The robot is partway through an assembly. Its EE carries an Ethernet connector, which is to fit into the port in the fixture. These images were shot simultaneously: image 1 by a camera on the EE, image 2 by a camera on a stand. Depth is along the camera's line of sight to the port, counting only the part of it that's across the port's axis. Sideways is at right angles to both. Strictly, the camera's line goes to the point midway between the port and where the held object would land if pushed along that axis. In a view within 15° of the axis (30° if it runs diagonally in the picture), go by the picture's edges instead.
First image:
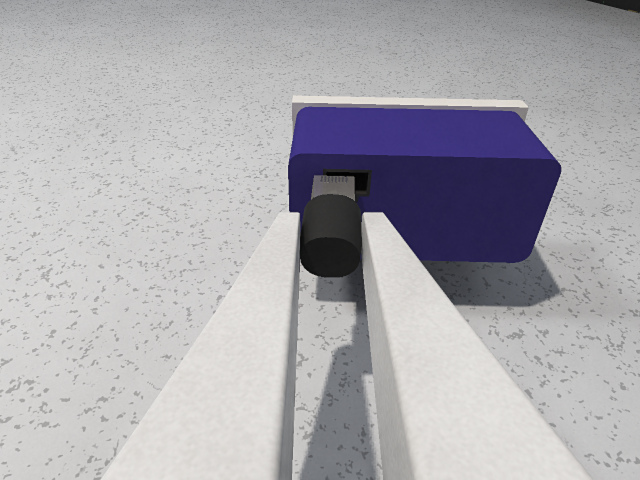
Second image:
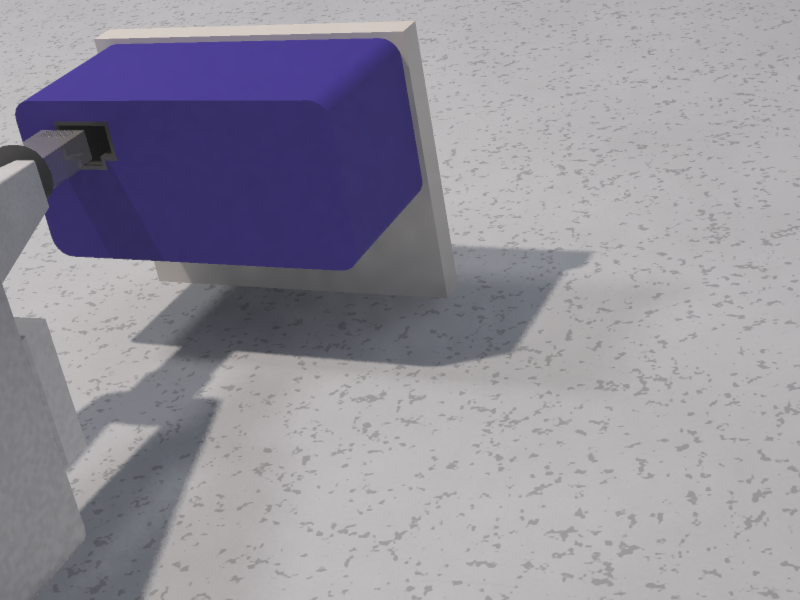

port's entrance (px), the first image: [346, 182]
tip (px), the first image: [334, 185]
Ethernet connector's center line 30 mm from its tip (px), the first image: [330, 249]
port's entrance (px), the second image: [85, 141]
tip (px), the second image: [67, 144]
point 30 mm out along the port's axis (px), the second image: [1, 201]
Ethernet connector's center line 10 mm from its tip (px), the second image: [39, 163]
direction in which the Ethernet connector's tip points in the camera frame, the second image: [0.42, -0.48, 0.77]
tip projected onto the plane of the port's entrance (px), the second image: [71, 141]
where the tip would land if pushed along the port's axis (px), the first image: [334, 182]

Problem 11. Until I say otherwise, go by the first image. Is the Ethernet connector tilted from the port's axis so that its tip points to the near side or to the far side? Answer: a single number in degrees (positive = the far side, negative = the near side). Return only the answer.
0

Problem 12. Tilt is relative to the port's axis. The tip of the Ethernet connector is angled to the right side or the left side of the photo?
It is angled to the right side.

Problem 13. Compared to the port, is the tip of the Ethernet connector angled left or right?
Right.

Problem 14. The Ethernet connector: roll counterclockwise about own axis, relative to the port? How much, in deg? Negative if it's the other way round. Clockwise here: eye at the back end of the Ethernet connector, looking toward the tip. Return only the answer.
+1

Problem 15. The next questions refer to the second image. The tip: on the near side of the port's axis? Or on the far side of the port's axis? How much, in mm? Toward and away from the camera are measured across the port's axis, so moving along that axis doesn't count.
far side, 3.3 mm

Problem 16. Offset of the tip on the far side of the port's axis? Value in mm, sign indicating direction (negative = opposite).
+3.3

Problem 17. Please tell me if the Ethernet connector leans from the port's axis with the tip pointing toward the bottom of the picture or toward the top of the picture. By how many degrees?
down, 1 deg

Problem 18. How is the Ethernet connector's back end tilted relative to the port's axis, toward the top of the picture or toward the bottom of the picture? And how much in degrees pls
up, 1 deg
